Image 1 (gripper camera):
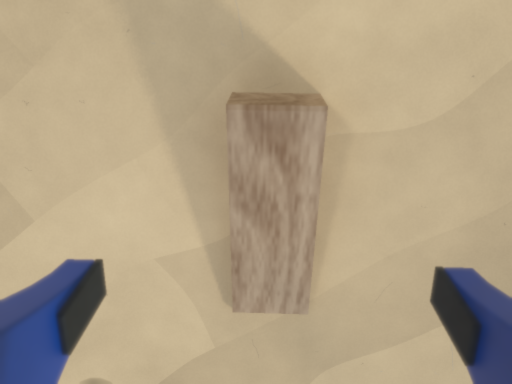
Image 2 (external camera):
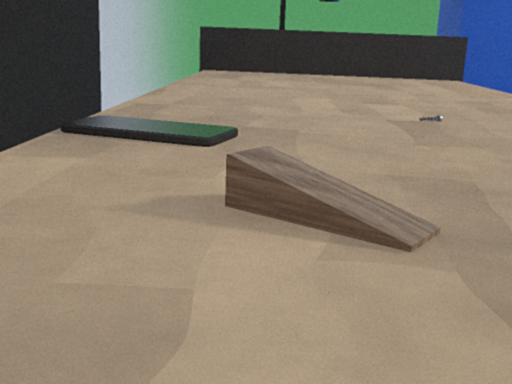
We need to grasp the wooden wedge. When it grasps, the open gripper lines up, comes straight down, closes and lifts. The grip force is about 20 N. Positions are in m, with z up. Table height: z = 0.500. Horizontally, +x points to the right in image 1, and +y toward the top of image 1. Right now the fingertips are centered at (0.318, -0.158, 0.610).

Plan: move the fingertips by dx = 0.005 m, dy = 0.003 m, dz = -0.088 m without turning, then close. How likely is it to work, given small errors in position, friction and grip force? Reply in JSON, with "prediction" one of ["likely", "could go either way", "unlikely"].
{"prediction": "likely"}
